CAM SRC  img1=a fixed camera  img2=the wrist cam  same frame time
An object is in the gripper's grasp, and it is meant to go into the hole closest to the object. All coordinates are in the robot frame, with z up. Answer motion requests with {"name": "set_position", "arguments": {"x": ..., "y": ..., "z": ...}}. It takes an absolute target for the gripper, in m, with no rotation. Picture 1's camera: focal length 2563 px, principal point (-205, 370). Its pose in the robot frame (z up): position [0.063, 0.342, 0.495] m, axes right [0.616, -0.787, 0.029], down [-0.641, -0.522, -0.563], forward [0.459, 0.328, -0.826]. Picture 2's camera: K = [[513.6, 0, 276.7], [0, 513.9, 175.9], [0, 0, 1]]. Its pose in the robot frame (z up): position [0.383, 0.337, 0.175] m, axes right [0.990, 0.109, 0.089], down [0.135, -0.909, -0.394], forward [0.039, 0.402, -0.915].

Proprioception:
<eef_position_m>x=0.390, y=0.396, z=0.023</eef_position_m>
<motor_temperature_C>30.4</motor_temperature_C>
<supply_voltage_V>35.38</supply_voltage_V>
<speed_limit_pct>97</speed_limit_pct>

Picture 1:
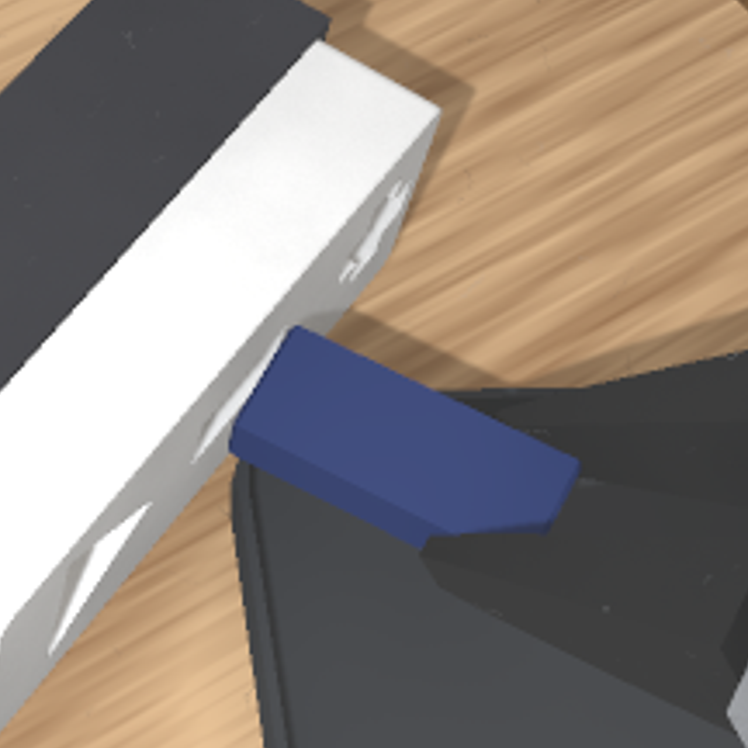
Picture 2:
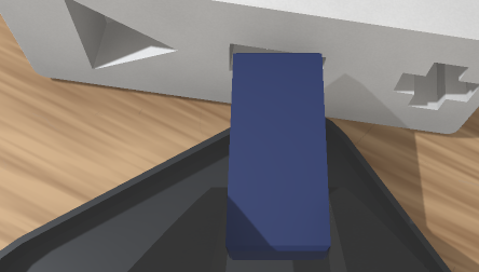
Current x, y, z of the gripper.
x=0.390, y=0.396, z=0.023
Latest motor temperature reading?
30.4 C
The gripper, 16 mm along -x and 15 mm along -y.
{"name": "set_position", "arguments": {"x": 0.374, "y": 0.381, "z": 0.023}}
